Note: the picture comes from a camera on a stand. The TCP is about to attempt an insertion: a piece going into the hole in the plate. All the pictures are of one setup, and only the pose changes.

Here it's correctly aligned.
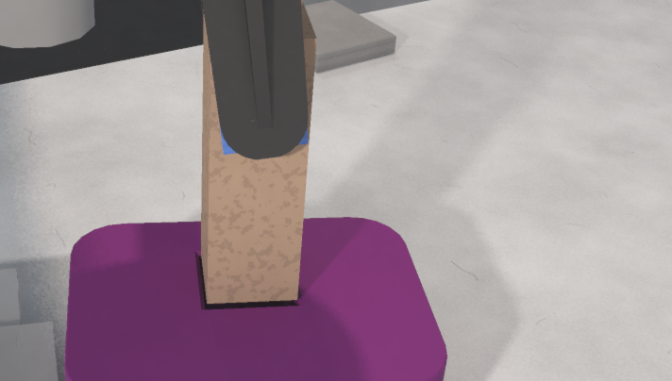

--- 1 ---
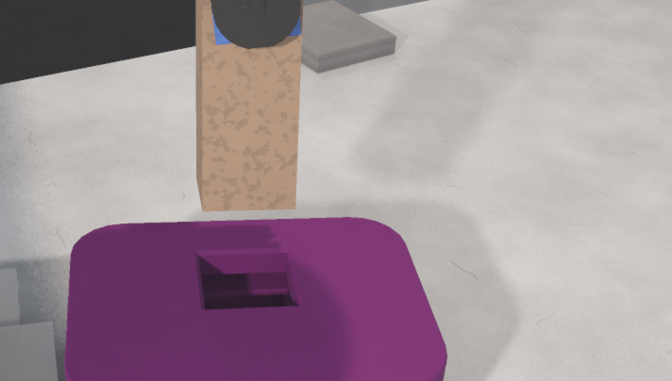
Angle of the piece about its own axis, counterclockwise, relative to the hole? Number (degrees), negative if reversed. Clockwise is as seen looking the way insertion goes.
0
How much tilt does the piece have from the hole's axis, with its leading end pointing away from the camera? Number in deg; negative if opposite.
-10
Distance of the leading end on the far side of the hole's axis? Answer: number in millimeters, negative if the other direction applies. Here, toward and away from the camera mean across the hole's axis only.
5.7
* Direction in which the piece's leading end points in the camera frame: [-0.05, 0.92, 0.40]

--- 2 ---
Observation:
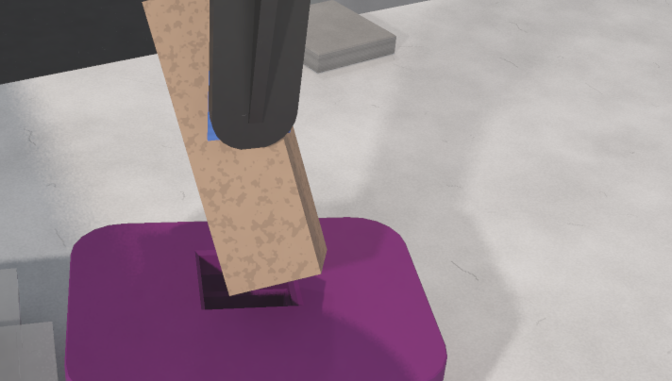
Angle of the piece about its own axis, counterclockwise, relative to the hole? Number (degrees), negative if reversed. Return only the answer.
-11
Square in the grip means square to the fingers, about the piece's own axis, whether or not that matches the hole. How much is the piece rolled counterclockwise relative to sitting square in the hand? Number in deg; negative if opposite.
-12
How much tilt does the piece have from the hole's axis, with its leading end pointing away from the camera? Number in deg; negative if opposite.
-22
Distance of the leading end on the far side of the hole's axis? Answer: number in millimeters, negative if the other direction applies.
-9.3
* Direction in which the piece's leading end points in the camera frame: [0.26, 0.94, 0.21]

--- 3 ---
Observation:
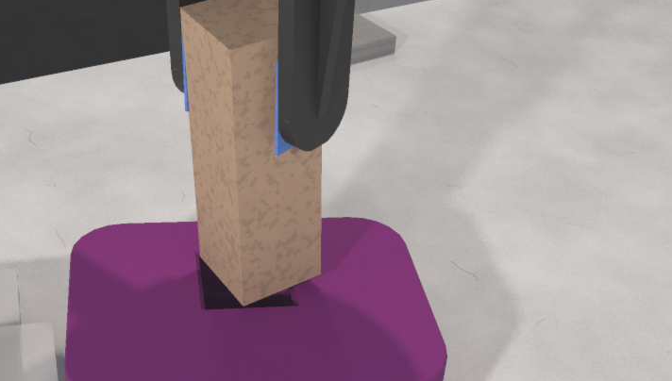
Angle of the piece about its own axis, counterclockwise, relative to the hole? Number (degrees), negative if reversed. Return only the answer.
24
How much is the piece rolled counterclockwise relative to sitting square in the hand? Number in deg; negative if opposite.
-17
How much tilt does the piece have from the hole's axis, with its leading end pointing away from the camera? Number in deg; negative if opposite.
4
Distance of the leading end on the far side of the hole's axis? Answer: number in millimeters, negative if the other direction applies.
0.6
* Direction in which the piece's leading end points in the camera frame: [-0.02, 0.79, 0.61]

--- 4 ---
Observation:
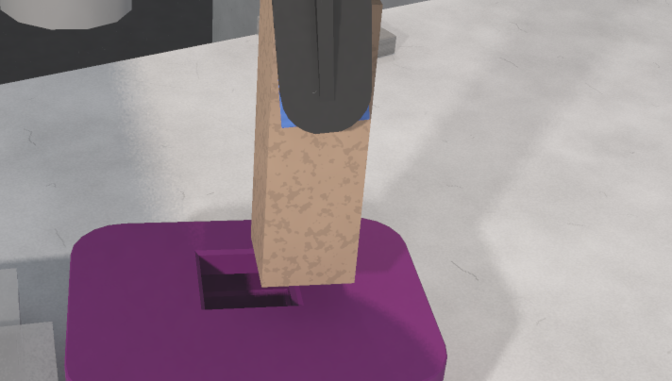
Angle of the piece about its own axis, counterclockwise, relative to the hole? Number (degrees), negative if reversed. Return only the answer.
0
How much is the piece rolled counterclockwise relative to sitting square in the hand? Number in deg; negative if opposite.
2
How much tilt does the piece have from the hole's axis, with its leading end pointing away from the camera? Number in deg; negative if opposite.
-2
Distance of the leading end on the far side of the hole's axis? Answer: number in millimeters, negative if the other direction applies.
-5.4
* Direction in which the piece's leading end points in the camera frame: [-0.08, 0.85, 0.53]

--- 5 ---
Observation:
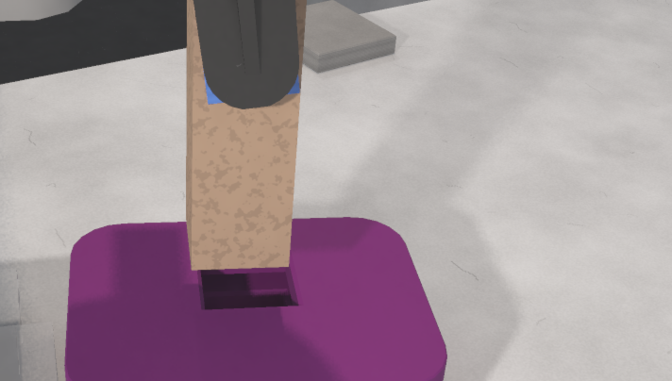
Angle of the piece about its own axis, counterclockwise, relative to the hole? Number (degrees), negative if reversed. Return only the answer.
0
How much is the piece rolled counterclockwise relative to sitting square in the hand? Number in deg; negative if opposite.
0
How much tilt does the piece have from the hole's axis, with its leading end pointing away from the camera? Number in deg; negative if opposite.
-1
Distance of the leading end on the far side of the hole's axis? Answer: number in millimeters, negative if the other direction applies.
-10.6
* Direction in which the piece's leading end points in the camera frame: [-0.08, 0.84, 0.54]

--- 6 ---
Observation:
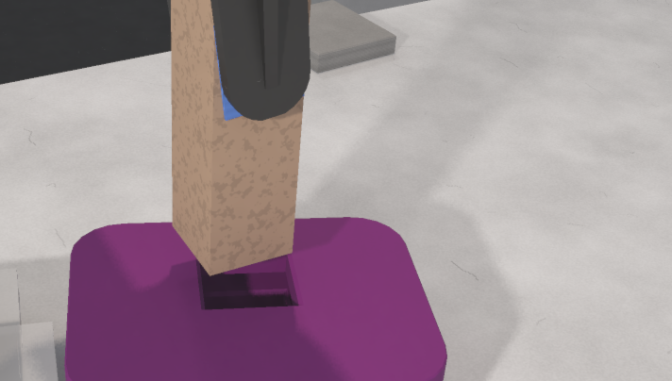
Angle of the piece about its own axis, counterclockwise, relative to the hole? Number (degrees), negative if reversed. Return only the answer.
21
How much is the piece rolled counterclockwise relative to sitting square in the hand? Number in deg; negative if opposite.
2
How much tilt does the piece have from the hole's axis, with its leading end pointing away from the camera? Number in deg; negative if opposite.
2
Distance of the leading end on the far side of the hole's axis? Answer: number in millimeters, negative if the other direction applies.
1.0
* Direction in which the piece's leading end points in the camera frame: [-0.08, 0.81, 0.58]

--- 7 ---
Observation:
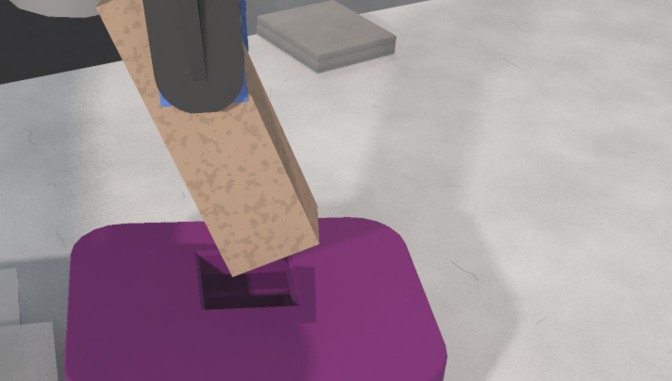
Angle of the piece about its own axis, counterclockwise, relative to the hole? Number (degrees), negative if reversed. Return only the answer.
-6
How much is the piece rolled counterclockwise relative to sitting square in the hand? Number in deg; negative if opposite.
2
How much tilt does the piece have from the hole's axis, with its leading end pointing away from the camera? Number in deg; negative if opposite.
-9
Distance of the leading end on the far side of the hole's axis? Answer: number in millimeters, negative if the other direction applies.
-3.1
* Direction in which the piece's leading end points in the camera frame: [0.37, 0.84, 0.40]
